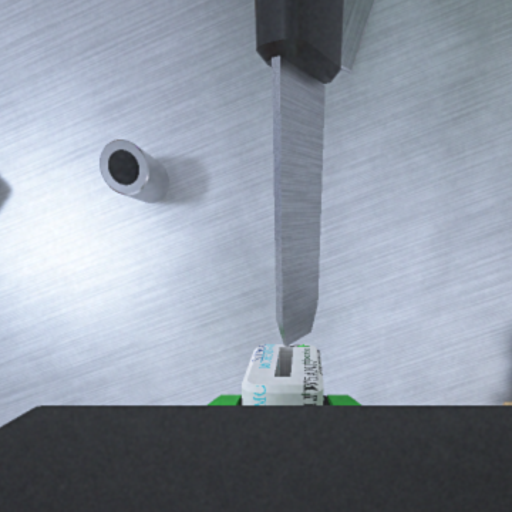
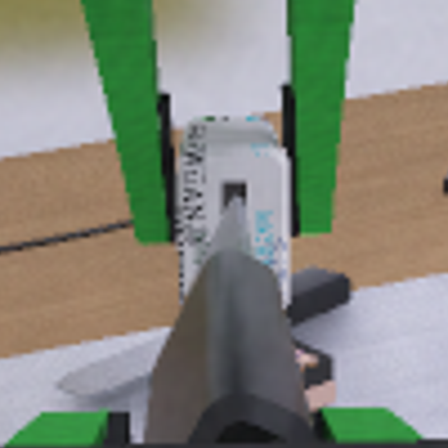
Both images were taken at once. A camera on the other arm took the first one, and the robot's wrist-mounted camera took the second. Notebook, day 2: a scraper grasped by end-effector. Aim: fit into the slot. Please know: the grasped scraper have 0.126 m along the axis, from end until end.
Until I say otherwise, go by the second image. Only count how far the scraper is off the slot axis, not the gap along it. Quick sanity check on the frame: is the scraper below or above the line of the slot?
Above
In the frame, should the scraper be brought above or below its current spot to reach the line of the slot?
Below
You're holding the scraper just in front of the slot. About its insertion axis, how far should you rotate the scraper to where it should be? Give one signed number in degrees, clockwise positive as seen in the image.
-27°
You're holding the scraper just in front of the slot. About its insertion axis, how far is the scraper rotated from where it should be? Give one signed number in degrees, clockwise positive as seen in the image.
+27°
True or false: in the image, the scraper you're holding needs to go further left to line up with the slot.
False
